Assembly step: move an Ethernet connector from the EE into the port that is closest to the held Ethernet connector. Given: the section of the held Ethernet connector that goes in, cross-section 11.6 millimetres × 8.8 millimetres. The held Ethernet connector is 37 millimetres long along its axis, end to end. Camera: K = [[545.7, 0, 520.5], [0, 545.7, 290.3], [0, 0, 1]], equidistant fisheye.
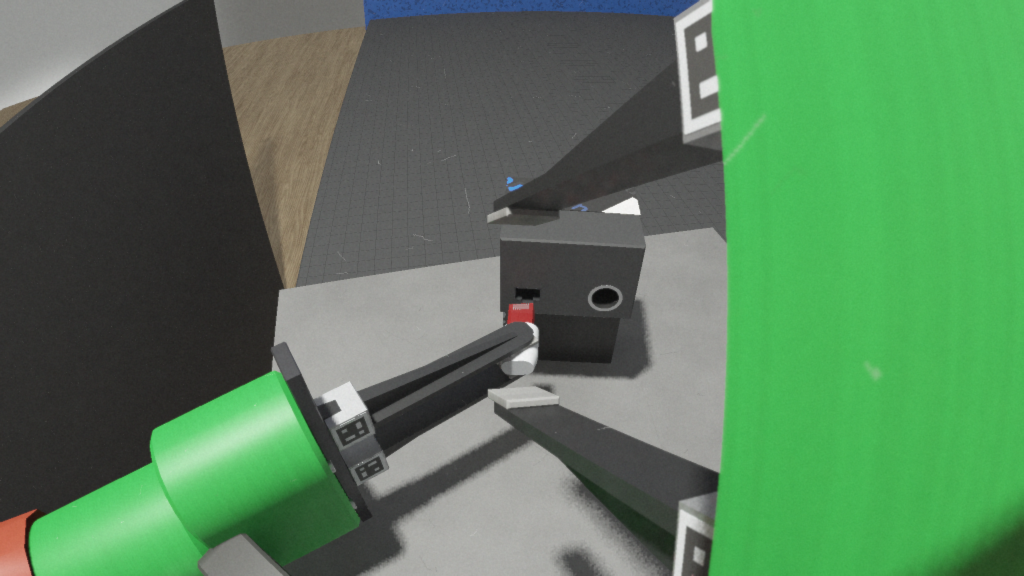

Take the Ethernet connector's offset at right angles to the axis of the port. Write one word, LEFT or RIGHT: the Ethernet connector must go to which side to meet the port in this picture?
RIGHT
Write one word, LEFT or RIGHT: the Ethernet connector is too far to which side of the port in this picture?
LEFT
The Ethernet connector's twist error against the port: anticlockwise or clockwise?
The twist error is anticlockwise.
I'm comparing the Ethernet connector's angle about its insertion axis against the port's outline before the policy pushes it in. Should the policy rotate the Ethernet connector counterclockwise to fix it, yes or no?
No.
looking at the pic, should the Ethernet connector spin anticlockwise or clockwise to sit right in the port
clockwise
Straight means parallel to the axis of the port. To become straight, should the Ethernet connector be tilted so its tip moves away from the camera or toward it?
It should be tilted so its tip moves away from the camera.
